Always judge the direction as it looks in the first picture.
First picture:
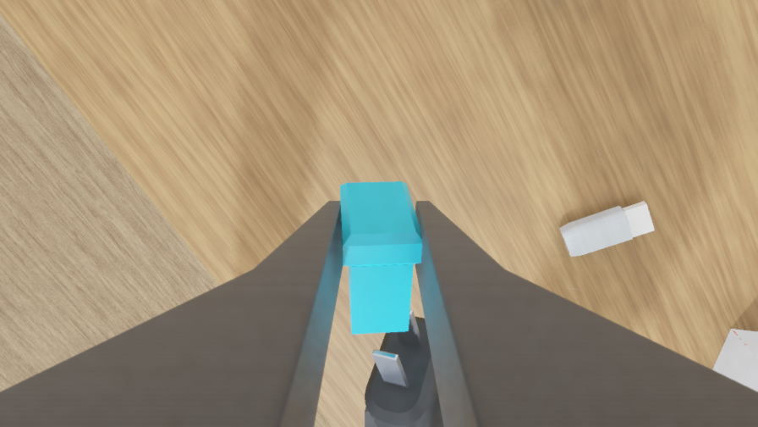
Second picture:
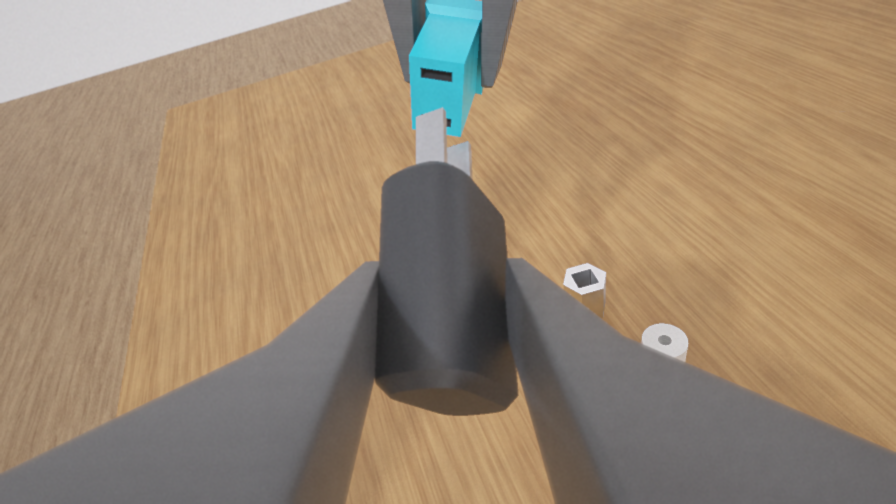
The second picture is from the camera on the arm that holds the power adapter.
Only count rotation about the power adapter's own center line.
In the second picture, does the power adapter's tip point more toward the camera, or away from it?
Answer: Away

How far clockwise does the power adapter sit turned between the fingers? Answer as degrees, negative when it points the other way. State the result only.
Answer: 26
